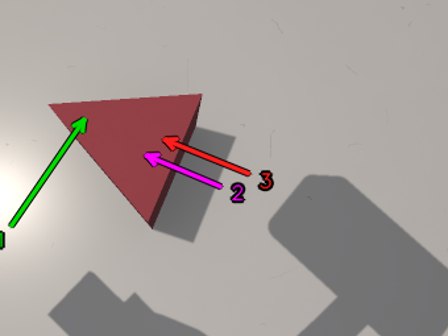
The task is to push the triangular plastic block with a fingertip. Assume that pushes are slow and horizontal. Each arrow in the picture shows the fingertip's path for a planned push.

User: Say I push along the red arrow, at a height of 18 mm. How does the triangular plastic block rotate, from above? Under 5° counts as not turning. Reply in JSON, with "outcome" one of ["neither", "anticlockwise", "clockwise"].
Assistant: {"outcome": "anticlockwise"}
